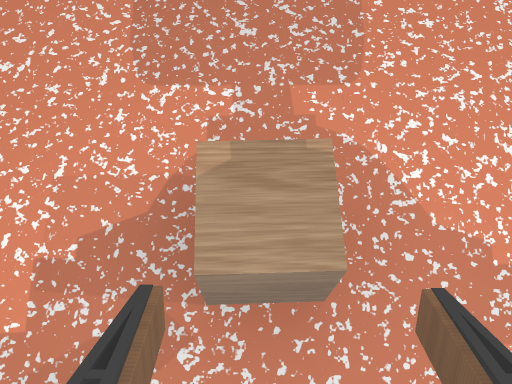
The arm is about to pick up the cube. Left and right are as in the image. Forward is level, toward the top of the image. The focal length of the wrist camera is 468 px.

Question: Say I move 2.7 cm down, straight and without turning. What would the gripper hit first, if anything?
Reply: Nothing

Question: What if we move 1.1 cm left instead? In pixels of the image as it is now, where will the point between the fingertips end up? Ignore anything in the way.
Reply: (242, 308)

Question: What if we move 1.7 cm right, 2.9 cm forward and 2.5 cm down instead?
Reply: (338, 227)
